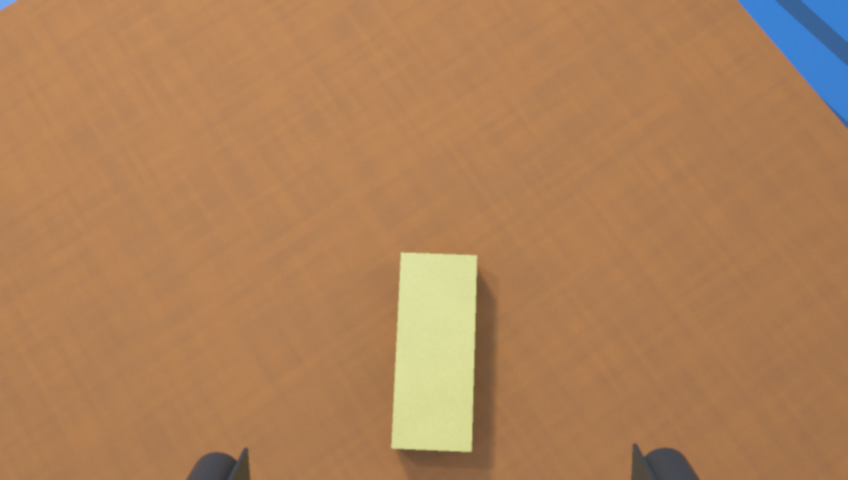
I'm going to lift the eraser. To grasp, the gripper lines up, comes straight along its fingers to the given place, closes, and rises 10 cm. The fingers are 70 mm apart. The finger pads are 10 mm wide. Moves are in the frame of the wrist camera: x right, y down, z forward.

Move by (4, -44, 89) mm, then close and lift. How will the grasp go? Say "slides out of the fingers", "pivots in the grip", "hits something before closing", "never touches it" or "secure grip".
never touches it

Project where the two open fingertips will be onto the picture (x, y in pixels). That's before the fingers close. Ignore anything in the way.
(331, 237) and (564, 234)
